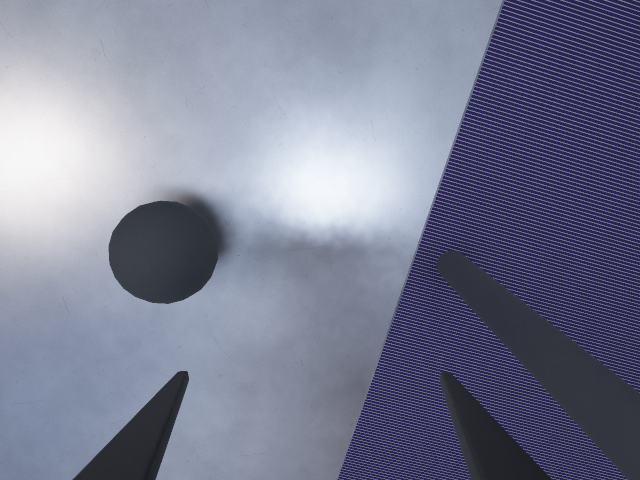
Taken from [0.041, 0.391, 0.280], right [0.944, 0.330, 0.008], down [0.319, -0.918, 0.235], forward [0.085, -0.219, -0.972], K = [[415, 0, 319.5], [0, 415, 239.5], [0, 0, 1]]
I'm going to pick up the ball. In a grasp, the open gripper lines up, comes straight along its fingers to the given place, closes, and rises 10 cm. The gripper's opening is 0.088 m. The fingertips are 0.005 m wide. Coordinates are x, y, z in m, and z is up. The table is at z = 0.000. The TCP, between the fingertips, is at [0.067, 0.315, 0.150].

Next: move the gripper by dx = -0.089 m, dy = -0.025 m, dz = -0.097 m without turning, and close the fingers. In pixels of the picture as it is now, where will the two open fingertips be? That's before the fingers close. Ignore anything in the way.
[76, 272] and [230, 273]

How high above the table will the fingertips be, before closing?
0.052 m

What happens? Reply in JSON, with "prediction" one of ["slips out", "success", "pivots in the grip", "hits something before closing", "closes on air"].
{"prediction": "slips out"}

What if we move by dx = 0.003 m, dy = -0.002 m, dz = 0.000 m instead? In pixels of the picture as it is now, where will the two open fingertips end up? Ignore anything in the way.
[196, 383] and [447, 384]

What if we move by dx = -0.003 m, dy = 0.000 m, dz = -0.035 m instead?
[205, 328] and [410, 329]
